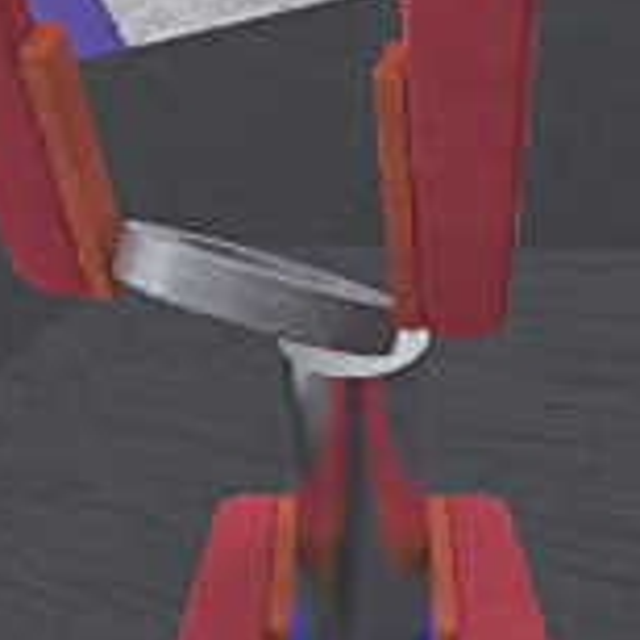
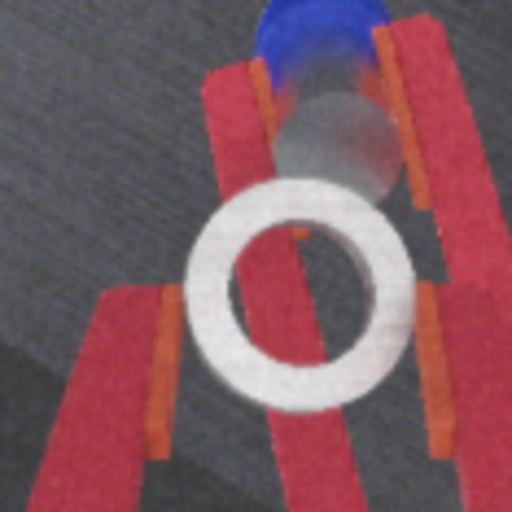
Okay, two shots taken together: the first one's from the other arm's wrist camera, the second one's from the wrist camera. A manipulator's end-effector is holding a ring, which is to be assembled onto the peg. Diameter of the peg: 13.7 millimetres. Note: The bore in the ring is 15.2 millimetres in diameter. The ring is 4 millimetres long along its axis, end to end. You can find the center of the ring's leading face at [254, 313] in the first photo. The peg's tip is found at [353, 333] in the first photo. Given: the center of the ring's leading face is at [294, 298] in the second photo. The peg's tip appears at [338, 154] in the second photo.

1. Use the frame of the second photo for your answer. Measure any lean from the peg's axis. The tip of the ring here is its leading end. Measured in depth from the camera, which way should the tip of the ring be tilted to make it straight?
Toward the camera

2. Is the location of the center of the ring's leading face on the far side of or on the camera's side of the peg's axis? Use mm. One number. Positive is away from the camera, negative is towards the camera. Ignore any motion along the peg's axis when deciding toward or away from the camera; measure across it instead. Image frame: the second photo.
12.4

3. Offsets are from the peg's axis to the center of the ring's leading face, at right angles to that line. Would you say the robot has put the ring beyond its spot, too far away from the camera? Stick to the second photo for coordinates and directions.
Yes
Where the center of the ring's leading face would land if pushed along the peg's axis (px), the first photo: [262, 408]

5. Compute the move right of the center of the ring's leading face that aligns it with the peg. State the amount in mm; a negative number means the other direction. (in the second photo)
5.3
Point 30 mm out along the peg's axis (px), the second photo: [349, 249]
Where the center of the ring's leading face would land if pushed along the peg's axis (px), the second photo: [294, 267]
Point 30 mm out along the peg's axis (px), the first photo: [340, 7]

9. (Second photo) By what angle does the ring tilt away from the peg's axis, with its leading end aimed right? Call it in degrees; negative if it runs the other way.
-13.0

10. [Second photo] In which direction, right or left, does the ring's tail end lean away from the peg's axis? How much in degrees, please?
13.0 degrees right
